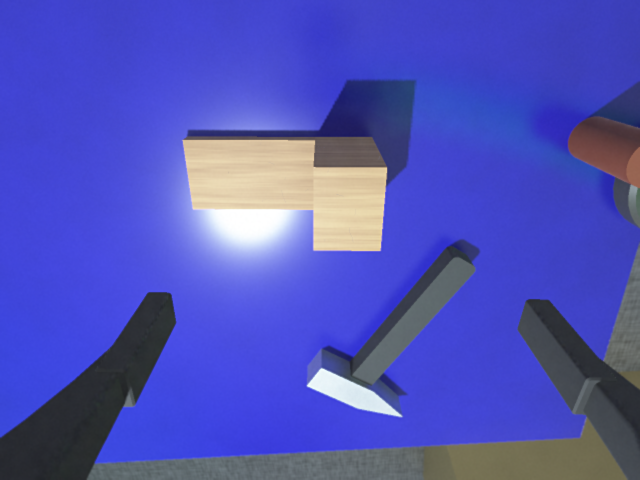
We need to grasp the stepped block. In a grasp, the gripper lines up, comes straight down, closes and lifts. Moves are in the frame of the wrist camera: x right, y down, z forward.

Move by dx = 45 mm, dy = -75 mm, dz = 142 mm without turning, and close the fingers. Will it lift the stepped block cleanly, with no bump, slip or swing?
No
